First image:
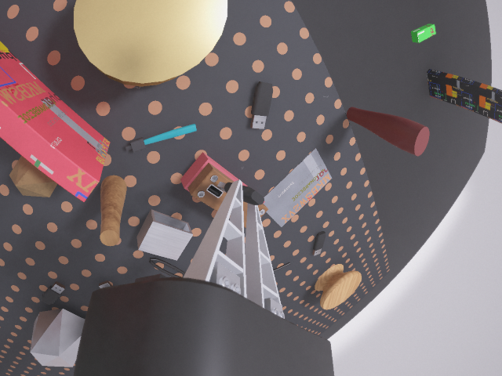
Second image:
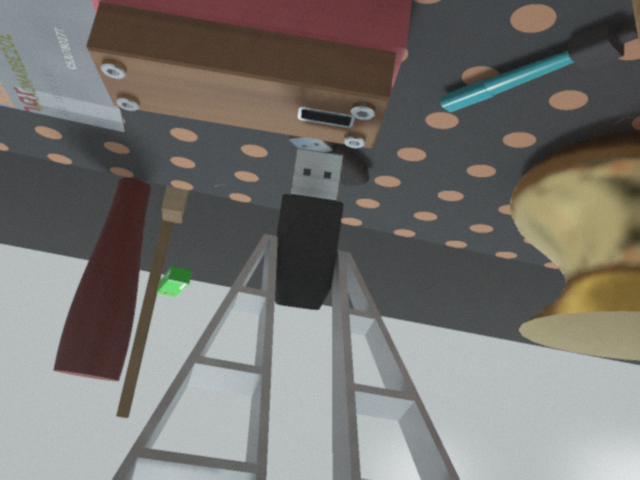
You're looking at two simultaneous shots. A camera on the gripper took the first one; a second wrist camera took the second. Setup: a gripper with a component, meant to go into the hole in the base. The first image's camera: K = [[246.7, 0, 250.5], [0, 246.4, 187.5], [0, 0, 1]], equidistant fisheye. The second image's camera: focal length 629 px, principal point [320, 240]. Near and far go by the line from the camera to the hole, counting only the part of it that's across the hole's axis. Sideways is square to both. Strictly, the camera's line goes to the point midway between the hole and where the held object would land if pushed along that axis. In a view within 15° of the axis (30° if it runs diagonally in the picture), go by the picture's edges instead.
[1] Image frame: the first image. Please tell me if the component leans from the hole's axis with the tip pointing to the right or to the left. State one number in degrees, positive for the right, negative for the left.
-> -19

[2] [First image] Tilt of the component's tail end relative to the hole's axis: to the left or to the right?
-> right

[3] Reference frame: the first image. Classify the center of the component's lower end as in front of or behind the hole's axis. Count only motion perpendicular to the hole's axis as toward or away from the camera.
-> in front

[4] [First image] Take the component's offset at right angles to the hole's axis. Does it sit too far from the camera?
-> No.

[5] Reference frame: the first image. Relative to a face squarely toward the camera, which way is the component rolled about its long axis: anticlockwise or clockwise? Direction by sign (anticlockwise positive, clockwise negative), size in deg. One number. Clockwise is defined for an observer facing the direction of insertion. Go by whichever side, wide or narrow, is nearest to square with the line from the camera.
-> -18

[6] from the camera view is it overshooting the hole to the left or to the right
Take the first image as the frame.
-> to the right

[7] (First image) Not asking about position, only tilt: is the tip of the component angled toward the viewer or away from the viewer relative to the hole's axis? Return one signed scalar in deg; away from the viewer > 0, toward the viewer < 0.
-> +7

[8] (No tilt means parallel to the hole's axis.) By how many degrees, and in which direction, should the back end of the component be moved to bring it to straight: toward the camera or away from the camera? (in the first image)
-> 7°, away from the camera

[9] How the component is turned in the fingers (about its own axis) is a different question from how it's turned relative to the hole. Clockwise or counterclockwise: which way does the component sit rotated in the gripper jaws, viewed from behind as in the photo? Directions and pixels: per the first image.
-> Counterclockwise

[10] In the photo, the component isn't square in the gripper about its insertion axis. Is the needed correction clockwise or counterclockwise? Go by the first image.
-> Clockwise

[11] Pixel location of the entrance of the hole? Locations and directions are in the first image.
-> [215, 191]

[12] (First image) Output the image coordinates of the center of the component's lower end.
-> [223, 188]

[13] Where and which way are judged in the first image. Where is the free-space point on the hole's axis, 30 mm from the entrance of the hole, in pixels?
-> [228, 211]

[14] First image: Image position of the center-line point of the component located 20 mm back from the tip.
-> [238, 192]

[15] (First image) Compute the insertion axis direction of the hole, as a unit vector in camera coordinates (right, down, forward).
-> [-0.42, -0.46, 0.78]

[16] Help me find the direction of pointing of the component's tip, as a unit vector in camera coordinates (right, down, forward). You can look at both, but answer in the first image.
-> [-0.62, -0.15, 0.77]

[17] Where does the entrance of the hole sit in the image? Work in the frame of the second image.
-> [325, 117]

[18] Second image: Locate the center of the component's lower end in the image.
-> [320, 152]

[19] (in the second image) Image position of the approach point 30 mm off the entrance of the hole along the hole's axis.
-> [308, 228]

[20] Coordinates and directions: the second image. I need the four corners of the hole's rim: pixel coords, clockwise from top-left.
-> [301, 108], [352, 116], [349, 126], [300, 118]

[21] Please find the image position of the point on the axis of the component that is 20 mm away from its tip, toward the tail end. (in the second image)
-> [308, 228]

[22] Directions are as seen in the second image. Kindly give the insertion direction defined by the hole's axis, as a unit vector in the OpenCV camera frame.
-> [0.14, -0.94, 0.30]

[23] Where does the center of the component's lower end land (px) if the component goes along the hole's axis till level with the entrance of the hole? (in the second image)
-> [323, 130]

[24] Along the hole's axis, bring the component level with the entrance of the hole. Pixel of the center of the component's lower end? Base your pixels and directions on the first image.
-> [221, 184]

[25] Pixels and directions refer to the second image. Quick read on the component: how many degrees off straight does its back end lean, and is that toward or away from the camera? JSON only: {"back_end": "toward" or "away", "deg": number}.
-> {"back_end": "away", "deg": 21}

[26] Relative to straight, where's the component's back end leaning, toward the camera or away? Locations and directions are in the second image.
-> It's leaning away from the camera.
